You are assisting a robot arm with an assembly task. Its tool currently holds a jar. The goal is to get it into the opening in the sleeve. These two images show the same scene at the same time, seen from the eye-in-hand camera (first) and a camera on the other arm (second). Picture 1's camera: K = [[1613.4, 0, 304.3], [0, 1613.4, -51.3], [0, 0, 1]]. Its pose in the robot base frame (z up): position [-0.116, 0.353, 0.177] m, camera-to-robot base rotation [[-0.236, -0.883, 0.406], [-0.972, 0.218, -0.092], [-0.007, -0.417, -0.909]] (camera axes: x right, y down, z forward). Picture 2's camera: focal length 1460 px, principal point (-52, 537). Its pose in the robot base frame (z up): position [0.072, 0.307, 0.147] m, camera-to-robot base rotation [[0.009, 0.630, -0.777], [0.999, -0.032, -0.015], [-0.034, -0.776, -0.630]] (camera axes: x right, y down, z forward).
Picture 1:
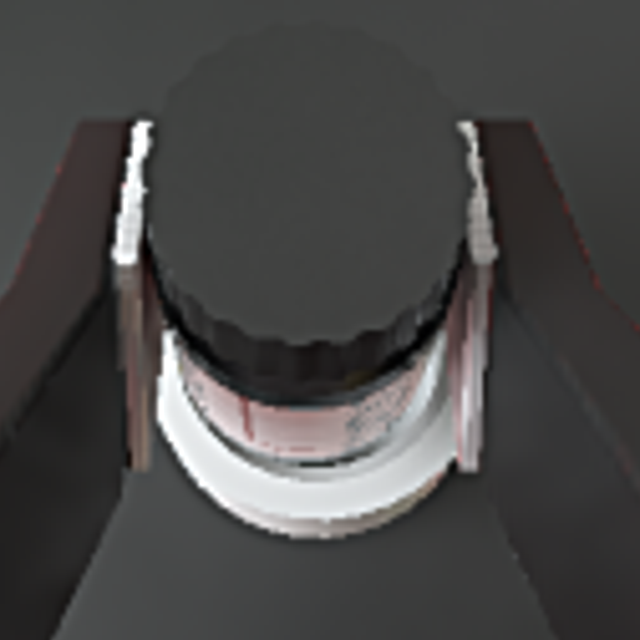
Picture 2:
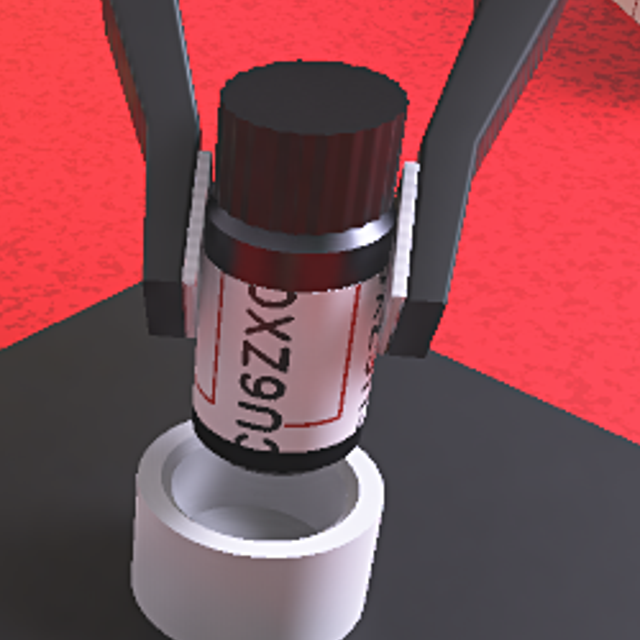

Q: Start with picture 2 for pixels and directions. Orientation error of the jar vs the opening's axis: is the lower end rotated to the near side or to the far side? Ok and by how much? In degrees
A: 1° to the far side
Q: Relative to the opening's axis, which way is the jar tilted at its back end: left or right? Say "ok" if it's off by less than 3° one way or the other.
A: ok
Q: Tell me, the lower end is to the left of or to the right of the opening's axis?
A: right
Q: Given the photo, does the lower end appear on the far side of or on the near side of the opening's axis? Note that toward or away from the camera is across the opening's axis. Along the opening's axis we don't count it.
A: far side
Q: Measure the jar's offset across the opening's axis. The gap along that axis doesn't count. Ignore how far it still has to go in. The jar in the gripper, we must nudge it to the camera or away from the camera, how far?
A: To the camera, 1.7 mm.
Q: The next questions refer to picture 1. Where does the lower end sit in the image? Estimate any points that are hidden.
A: (303, 336)
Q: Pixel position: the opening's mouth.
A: (317, 332)
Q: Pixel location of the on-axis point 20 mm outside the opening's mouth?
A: (317, 283)
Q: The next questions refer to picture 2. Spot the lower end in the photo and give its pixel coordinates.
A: (275, 434)
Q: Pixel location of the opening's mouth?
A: (259, 480)
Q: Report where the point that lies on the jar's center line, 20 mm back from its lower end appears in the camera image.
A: (289, 304)
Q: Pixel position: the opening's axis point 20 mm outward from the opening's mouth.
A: (275, 354)
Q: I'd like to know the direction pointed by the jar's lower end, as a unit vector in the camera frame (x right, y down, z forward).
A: [0.05, 0.77, 0.64]
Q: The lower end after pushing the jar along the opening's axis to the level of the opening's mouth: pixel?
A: (269, 473)
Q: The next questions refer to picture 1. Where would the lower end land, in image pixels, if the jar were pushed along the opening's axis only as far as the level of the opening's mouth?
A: (303, 350)
